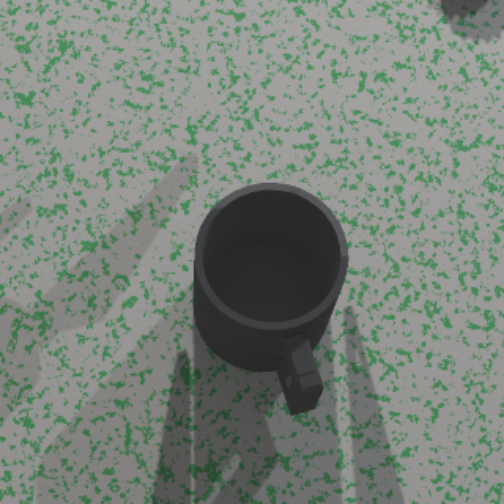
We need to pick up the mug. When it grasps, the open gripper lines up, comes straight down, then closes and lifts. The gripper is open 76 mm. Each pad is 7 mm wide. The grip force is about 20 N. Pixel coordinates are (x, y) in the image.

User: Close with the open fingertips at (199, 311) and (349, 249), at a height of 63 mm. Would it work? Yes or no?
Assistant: Yes
